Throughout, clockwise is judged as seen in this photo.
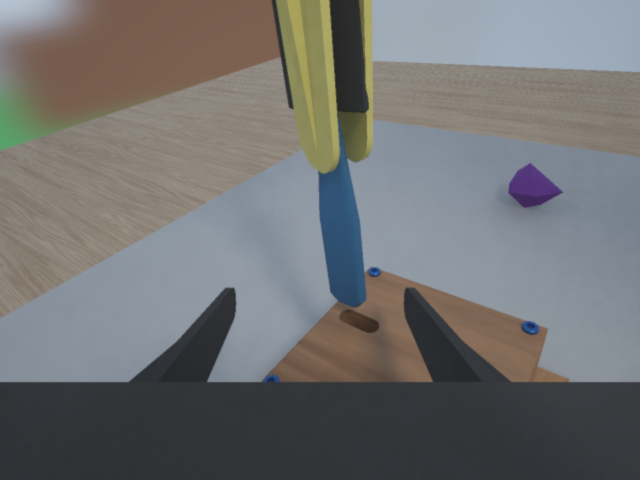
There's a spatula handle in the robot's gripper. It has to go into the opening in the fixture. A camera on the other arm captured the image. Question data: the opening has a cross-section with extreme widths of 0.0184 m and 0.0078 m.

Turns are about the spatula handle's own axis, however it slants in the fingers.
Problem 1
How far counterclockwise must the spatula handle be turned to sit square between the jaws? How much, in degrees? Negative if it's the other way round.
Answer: -22
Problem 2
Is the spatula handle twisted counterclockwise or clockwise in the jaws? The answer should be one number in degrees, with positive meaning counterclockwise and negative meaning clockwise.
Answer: 22
